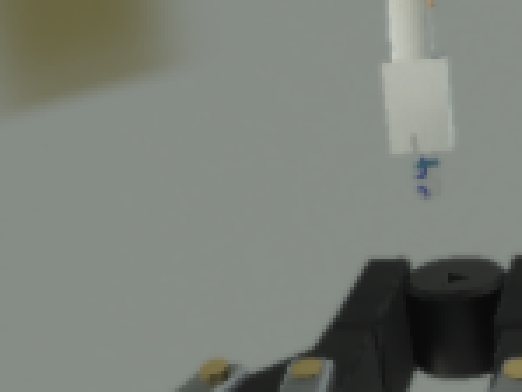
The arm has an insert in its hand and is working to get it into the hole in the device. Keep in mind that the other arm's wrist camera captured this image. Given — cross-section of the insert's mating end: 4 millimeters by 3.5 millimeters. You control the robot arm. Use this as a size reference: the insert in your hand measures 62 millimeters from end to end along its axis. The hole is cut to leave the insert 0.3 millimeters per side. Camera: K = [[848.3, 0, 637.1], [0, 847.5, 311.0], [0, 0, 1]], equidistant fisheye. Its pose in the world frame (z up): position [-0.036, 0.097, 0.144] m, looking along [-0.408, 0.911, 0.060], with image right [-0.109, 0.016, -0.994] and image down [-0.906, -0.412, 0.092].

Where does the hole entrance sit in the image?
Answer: (453, 278)

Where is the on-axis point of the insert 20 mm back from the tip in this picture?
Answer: (415, 72)

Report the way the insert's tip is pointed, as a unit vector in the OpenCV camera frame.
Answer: [0.02, 0.89, 0.45]

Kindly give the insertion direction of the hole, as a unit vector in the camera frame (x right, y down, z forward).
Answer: [0.01, 0.90, 0.44]

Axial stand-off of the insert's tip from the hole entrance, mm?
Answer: 16 mm

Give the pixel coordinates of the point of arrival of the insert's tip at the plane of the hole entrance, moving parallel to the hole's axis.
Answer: (438, 287)

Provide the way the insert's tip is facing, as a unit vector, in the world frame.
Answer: [-1.00, 0.04, 0.09]

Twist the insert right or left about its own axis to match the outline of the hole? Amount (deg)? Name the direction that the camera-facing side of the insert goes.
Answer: Can't tell exactly from this view: probably between 5 degrees left and 60 degrees right. A closer look or another angle would help.

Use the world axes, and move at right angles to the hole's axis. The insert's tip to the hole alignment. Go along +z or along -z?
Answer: -z

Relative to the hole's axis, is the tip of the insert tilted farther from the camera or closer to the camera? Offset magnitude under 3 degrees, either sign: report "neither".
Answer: neither

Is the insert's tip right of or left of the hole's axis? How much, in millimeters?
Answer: 3 mm left

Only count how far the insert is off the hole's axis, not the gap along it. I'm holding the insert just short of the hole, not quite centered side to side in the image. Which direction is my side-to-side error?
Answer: Leftward.

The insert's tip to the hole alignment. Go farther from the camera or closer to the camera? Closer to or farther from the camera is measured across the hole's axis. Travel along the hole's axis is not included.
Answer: farther

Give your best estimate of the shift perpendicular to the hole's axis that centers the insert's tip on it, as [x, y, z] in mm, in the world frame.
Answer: [-0.1, 3.5, -1.9]

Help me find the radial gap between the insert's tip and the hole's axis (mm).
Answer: 4
